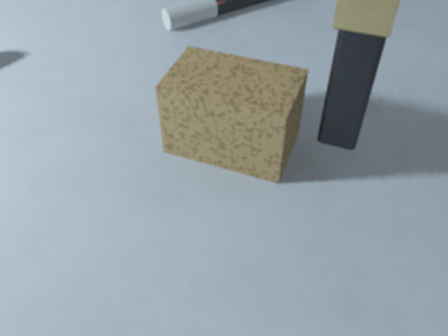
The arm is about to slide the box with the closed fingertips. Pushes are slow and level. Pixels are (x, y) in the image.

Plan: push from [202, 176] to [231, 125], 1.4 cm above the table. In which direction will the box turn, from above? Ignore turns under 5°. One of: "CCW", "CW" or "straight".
straight
